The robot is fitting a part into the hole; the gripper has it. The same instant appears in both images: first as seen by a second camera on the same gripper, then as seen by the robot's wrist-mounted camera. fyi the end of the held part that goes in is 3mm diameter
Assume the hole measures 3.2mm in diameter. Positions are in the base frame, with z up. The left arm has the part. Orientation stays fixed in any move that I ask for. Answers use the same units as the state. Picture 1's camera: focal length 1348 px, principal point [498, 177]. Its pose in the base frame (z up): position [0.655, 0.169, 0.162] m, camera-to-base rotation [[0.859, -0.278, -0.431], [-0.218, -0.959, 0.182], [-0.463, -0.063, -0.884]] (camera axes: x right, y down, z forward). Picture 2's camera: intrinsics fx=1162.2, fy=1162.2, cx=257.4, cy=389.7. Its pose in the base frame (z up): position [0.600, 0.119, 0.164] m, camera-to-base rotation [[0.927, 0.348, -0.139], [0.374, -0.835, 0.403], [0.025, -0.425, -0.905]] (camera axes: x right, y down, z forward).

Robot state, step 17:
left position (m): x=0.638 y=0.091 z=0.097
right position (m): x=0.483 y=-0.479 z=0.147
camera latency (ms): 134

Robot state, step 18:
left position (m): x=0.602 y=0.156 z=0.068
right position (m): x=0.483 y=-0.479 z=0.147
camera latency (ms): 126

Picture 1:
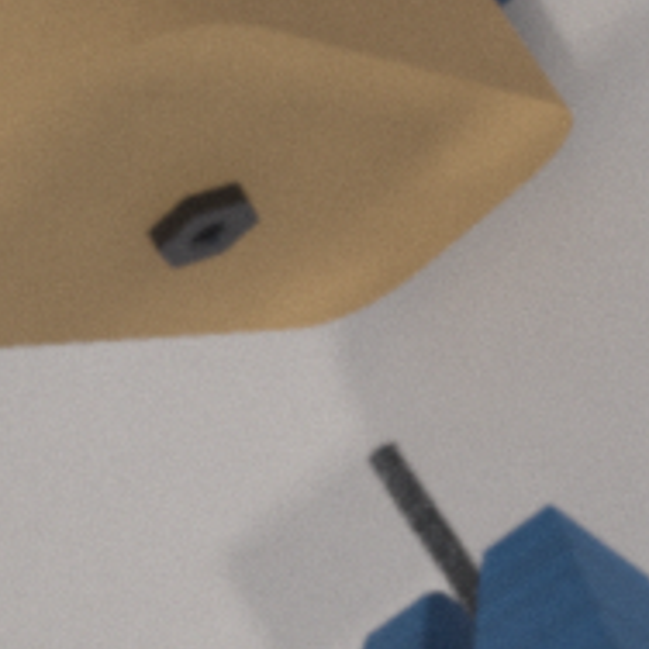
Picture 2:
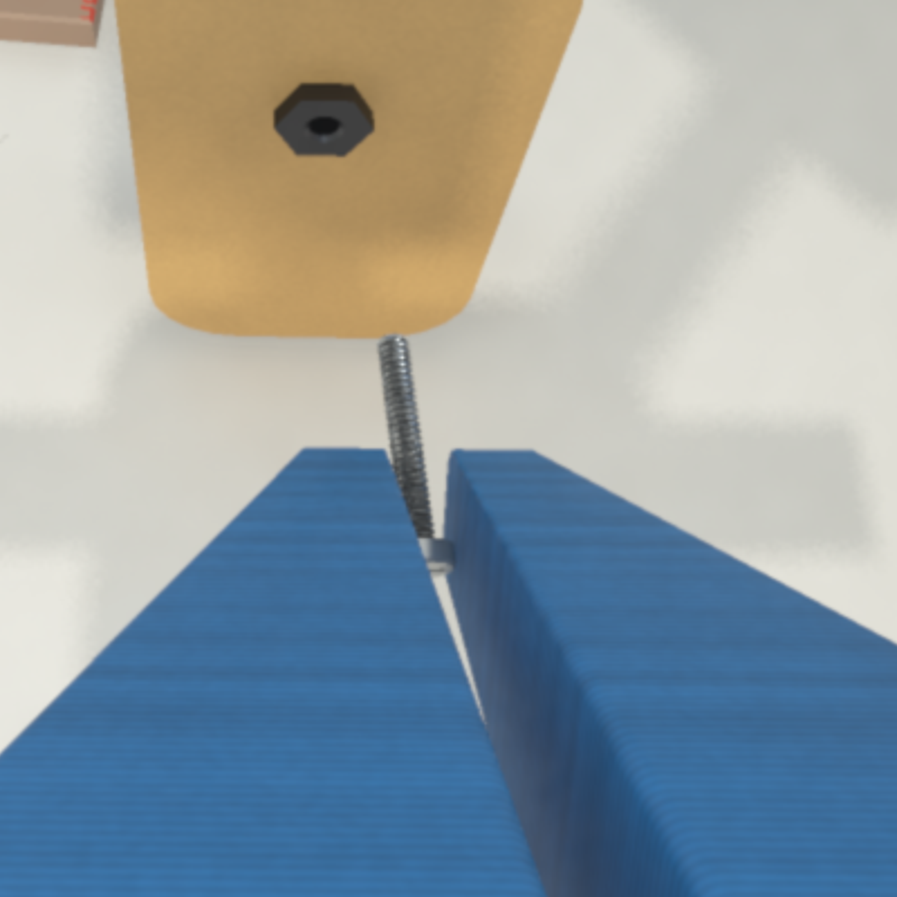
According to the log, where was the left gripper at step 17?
x=0.638 y=0.091 z=0.097
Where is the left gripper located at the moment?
x=0.602 y=0.156 z=0.068
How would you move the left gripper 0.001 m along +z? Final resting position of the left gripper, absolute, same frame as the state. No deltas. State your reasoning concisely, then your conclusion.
Now at x=0.602 y=0.156 z=0.068
Move by x=0.000 y=0.000 z=0.001
x: 0.602 + 0.000 = 0.602
y: 0.156 + 0.000 = 0.156
z: 0.068 + 0.001 = 0.069
Final answer: x=0.602 y=0.156 z=0.069
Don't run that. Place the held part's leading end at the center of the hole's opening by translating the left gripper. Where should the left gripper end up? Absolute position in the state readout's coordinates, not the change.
x=0.587 y=0.178 z=0.066
